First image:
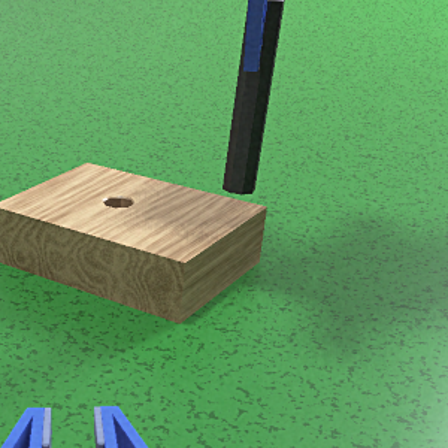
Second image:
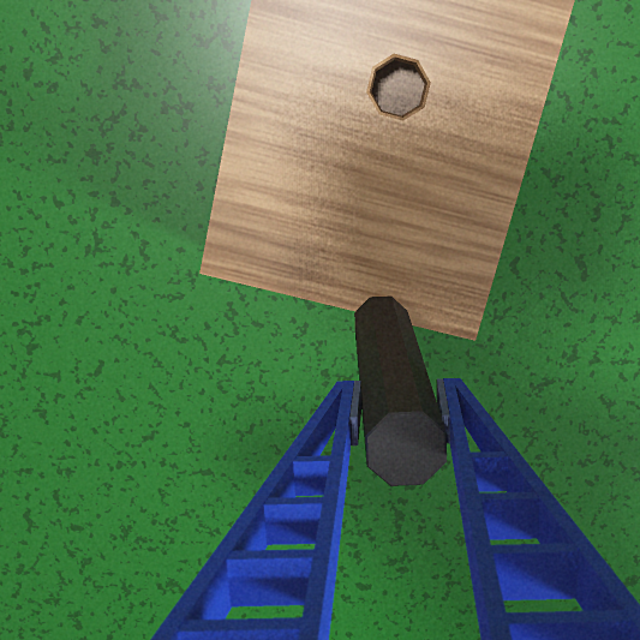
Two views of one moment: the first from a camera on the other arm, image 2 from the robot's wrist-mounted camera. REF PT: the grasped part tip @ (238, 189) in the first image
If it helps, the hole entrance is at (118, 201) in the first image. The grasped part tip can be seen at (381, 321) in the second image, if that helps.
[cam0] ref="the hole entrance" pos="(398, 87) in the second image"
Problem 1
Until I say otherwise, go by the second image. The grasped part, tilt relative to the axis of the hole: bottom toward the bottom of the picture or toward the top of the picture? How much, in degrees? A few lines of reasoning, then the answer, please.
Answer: Bottom at (381, 321)
50 mm back along its center line: (400, 420)
If it were straight, that would be at (376, 414)
The difference has a component of 6.0 px toward the bottom of the picture
At about 6.66 px/mm, that's 6.0 / 6.66 = 0.9 mm
Its tail end leans asin(0.9 / 50) = 1° that way, so its bottom points toward the top of the picture
Answer: up, 1 degree
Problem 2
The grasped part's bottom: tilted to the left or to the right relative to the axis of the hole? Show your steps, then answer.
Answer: Bottom at (381, 321)
50 mm back along its center line: (400, 420)
If it were straight, that would be at (376, 414)
The difference has a component of 24.0 px to the right
At about 7.13 px/mm, that's 24.0 / 7.13 = 3.4 mm
Its tail end leans asin(3.4 / 50) = 4° that way, so its bottom points to the left
Answer: left
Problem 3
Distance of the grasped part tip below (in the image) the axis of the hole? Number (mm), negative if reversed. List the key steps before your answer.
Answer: Bottom at (381, 321), hole at (398, 87)
Gap along the axis ≈ 12.2 mm
Pushed straight in, it lands at (381, 306)
Its miss has a component of 219.1 px toward the bottom of the picture
Scale that way ≈ 4.95 px/mm
Offset = 219.1 / 4.95 = 44.3 mm
Answer: 44.3
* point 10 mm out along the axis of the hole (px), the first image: (119, 175)
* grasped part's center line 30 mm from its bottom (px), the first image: (251, 99)
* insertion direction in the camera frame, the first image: [-0.01, 0.84, 0.54]
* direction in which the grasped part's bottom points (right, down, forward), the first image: [-0.05, 0.87, 0.49]
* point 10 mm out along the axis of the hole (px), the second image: (398, 87)
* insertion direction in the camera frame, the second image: [-0.01, -0.29, 0.96]
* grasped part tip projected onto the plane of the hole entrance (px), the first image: (234, 223)
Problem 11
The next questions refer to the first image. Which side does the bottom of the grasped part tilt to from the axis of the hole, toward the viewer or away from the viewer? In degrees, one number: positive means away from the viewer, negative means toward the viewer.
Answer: -3
